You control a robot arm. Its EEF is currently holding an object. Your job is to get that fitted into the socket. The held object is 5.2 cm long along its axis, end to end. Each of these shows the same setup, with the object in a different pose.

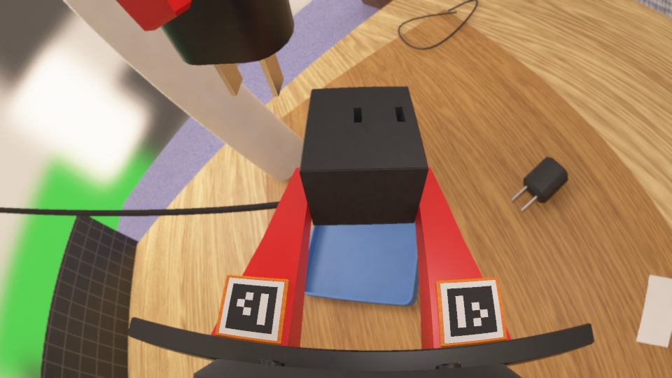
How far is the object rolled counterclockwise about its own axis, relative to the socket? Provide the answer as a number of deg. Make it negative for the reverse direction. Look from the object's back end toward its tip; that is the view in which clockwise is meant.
-8
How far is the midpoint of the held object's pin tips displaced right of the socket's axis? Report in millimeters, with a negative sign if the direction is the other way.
-33.7
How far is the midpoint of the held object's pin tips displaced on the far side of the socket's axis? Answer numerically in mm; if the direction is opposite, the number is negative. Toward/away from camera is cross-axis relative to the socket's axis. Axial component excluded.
+4.3
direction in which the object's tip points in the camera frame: [0.07, 0.32, 0.94]

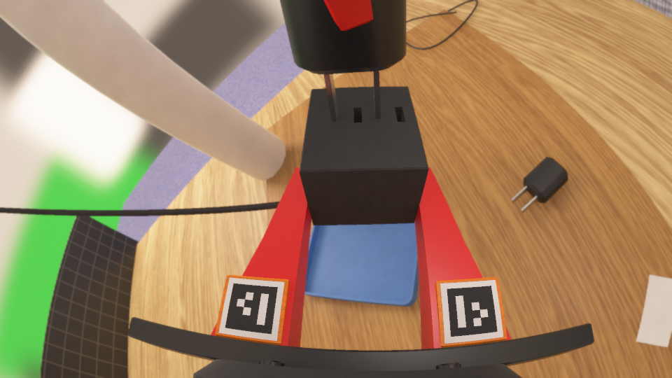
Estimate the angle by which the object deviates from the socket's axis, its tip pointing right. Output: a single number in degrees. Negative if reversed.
+3
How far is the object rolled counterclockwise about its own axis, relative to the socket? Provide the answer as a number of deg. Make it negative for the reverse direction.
-2
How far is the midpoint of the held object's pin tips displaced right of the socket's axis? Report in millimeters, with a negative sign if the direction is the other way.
-6.7
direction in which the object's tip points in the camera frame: [0.12, 0.60, 0.79]

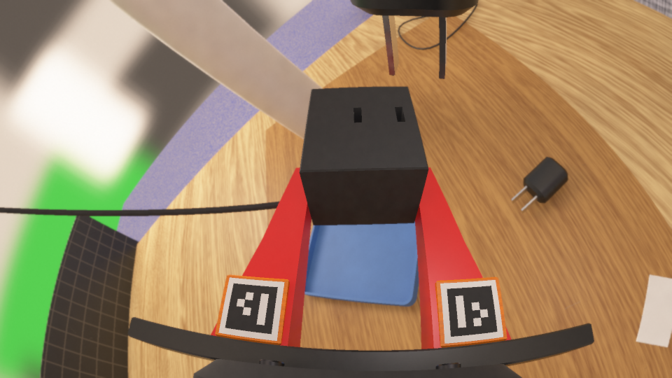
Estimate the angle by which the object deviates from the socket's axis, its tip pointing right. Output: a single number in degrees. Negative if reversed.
+7
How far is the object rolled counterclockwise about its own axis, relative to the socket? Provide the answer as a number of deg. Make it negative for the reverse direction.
-17
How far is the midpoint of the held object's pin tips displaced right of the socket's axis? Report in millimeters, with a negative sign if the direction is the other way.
+10.1
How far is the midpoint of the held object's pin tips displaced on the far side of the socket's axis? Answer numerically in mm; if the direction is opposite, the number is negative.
-1.0
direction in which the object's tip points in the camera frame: [0.20, 0.58, 0.79]

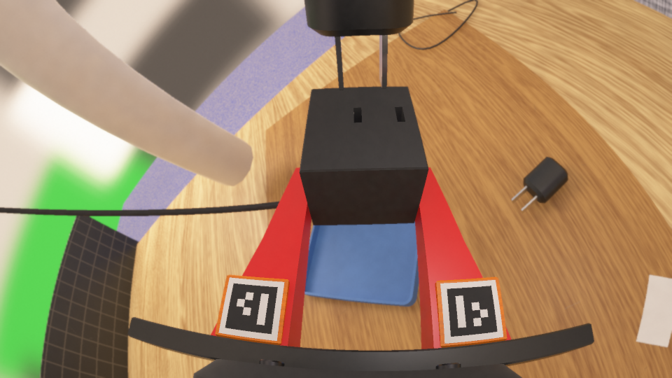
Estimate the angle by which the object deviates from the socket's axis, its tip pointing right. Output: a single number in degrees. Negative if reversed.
0
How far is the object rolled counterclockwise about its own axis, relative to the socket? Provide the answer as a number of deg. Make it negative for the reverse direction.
+2
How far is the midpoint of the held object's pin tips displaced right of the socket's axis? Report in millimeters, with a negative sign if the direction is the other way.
-5.1
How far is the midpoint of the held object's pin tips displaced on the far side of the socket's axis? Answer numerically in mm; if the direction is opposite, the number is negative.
+7.2
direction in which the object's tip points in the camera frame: [0.07, 0.67, 0.74]

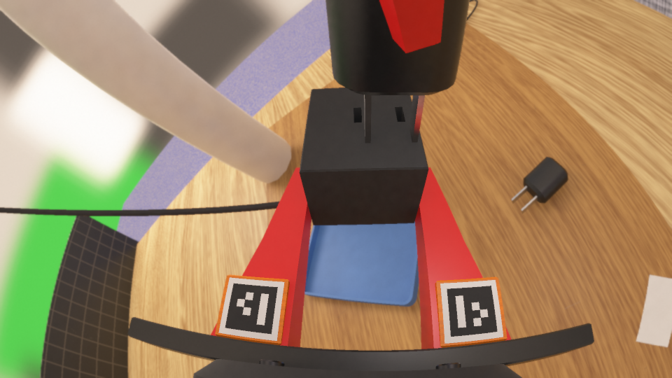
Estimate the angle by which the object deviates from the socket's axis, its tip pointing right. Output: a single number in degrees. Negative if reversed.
0
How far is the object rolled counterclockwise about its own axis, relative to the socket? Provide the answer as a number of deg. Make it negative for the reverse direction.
-1
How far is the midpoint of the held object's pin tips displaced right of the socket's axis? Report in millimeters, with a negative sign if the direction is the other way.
+3.6
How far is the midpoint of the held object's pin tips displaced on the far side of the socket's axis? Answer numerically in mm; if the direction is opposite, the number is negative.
-9.3
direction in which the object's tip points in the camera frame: [0.07, 0.60, 0.80]

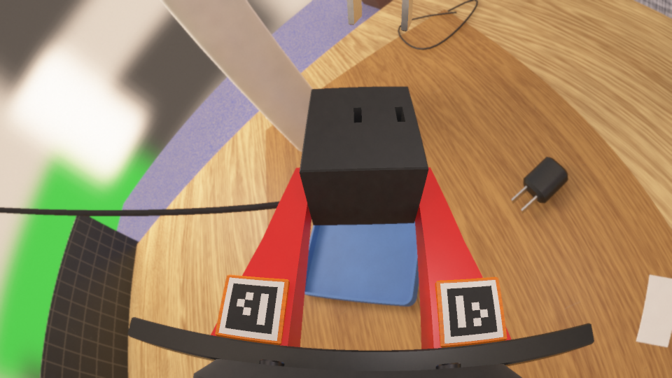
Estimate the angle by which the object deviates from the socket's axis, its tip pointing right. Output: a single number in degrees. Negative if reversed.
0
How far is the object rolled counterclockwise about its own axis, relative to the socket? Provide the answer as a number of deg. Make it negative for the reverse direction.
-20
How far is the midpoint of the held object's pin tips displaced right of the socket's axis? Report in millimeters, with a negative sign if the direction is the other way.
0.0
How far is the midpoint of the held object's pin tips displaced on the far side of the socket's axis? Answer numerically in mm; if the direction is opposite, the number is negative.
+0.1
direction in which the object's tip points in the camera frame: [0.07, 0.60, 0.80]

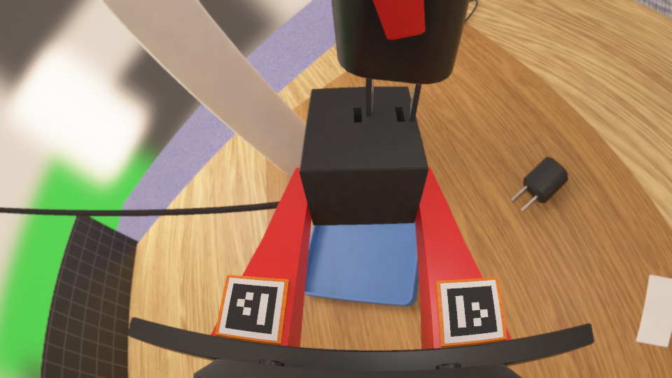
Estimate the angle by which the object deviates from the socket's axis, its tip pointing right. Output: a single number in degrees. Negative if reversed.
-1
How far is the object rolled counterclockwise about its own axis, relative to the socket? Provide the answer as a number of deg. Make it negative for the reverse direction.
-10
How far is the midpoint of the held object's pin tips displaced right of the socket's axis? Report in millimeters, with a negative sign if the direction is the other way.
+3.6
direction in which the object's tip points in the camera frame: [0.08, 0.45, 0.89]

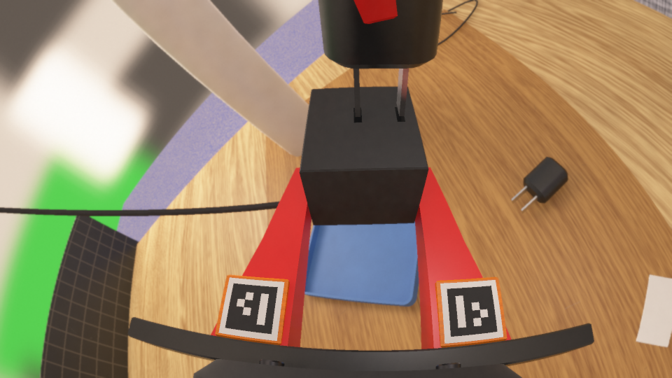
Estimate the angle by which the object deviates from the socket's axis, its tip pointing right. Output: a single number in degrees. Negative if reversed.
0
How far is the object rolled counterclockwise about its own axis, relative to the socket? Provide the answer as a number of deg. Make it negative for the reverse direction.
0
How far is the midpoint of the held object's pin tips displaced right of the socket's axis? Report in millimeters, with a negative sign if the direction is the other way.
0.0
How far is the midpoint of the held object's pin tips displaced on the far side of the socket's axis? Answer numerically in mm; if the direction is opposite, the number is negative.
0.0
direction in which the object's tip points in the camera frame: [0.07, 0.60, 0.80]
